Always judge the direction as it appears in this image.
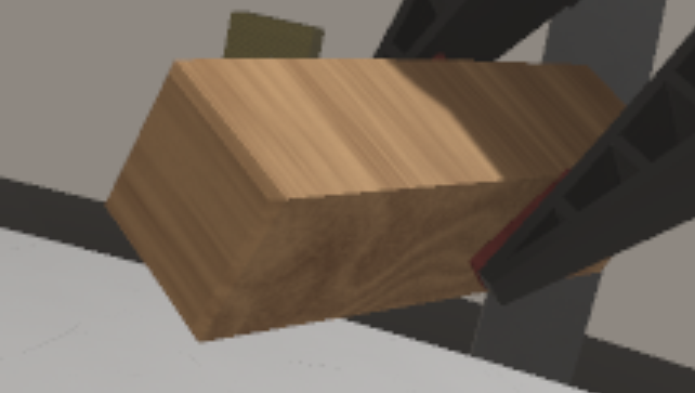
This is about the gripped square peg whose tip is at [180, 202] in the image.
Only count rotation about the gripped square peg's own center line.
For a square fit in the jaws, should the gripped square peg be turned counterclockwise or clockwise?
counterclockwise
